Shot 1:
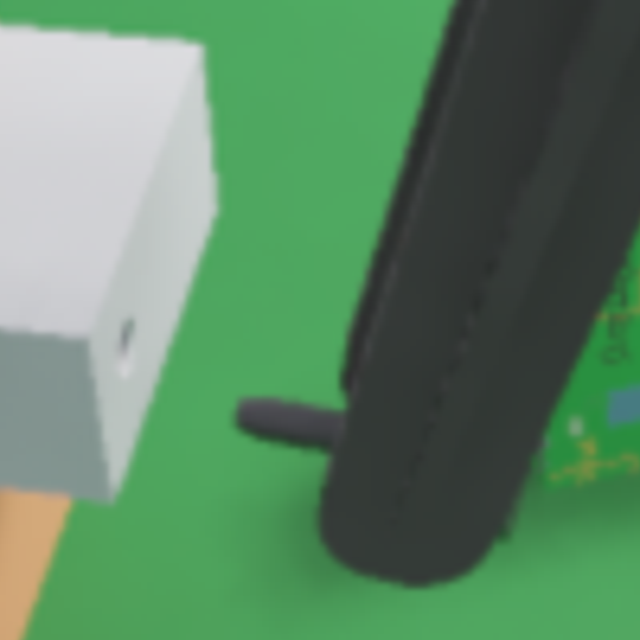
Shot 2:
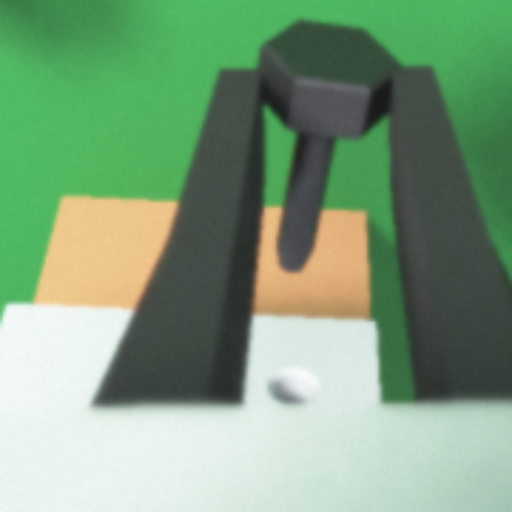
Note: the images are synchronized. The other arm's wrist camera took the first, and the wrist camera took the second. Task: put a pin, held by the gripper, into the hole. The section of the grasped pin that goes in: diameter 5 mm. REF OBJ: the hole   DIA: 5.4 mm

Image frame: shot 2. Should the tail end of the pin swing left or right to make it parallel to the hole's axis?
left
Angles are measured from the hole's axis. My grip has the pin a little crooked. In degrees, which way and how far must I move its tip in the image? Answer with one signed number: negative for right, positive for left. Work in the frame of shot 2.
-6°
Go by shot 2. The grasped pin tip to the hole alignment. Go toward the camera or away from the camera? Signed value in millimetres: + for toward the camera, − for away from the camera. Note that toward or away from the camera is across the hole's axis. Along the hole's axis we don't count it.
9
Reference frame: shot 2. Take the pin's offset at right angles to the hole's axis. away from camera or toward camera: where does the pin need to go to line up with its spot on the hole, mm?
toward camera, 9 mm
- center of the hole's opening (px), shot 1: (127, 347)
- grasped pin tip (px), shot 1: (238, 413)
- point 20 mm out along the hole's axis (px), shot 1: (312, 367)
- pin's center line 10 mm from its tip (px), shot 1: (327, 430)
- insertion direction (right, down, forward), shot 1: [-0.98, -0.10, 0.17]
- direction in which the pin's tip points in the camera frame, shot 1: [-0.96, -0.17, 0.24]
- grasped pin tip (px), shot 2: (291, 264)
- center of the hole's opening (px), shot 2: (293, 386)
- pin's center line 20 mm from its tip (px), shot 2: (317, 131)
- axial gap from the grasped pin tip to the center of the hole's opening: 11 mm
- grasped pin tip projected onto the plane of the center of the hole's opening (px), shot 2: (286, 335)
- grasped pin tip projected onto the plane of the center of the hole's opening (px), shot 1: (137, 402)
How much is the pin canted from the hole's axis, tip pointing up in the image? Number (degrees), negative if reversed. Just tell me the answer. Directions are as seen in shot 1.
4
